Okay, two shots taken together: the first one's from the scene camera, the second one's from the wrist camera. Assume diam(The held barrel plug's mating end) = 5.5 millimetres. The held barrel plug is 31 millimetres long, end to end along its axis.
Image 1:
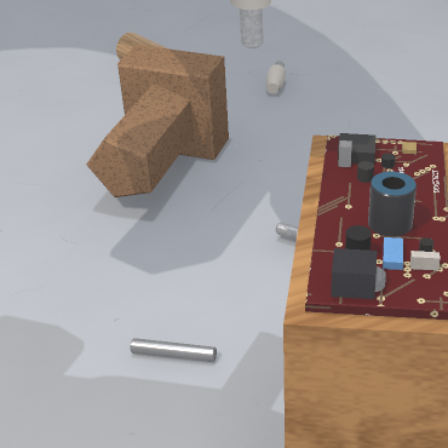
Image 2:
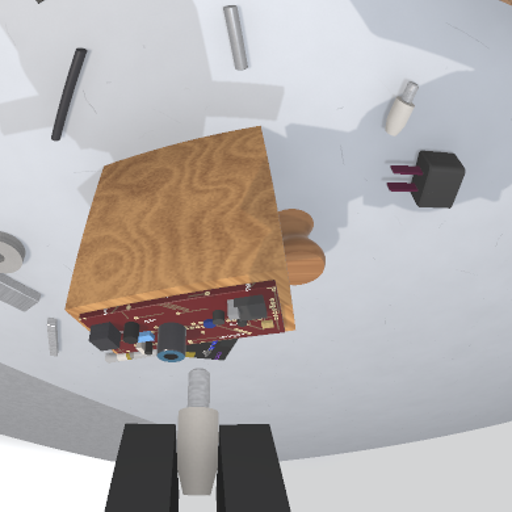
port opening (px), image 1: (393, 183)
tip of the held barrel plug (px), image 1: (252, 45)
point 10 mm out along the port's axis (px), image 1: (396, 147)
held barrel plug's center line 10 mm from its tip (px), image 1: (250, 5)
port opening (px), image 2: (170, 356)
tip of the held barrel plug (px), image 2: (199, 370)
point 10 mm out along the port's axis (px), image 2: (169, 380)
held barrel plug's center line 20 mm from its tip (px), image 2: (197, 448)
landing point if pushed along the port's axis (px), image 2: (200, 295)
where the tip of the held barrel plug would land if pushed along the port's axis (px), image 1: (255, 128)
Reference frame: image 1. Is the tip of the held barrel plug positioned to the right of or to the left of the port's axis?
left
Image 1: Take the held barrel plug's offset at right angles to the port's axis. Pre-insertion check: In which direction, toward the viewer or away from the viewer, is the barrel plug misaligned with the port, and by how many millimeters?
Away from the viewer, 25 mm
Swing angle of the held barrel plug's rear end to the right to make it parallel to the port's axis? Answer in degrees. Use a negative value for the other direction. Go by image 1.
0
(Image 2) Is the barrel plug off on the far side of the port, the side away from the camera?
No
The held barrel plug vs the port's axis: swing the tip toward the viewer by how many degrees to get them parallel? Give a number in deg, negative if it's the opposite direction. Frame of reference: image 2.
0
